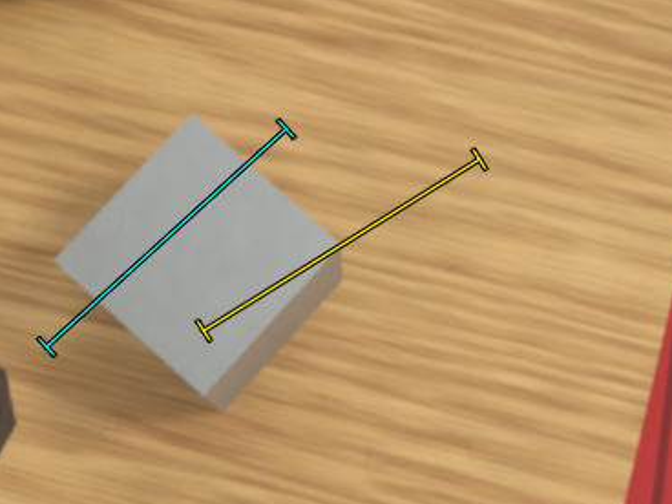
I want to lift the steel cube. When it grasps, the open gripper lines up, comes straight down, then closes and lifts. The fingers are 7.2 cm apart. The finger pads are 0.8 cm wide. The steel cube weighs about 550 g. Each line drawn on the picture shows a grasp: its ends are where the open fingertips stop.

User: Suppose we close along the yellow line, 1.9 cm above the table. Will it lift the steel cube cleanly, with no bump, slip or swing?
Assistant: No
